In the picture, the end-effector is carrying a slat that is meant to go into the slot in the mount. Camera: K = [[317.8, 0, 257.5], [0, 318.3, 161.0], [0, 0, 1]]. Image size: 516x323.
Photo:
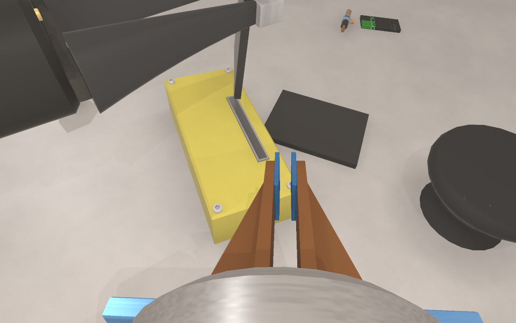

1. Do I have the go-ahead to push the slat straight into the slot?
Not yet. Tilt the slat's rear end 4 degrees to the left and 3 degrees further from the camera, pivoting on its lower end. Roll it 19 degrees anticlockwise, as seen from its rear end. Shift the slat 0.0080 m to the right and 0.0546 m nearer to the camera. Then push it straight in.
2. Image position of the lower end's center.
(237, 70)
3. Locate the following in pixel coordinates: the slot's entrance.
(246, 125)
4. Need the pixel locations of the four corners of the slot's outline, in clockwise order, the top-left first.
(228, 97), (235, 96), (267, 157), (259, 159)
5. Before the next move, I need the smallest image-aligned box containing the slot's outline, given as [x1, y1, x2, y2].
[228, 96, 267, 159]
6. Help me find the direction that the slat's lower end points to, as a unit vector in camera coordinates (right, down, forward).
[-0.14, 0.58, 0.81]
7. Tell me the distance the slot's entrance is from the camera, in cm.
24.4 cm
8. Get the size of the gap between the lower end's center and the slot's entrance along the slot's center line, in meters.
0.0092 m
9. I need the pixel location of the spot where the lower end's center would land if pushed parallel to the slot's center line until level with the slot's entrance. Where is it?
(237, 79)
